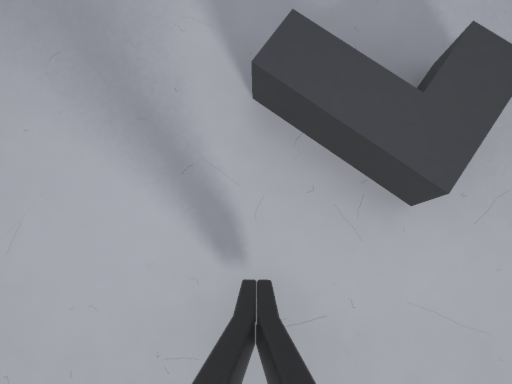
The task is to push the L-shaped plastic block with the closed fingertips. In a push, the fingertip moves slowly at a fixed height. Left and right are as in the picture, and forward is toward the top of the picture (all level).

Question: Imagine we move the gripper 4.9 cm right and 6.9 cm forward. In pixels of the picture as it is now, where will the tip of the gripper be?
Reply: (373, 123)

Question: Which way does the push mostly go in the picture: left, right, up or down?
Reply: up

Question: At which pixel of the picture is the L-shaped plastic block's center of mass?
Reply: (385, 108)

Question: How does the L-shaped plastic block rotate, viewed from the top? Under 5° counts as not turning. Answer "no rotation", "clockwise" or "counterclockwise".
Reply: no rotation
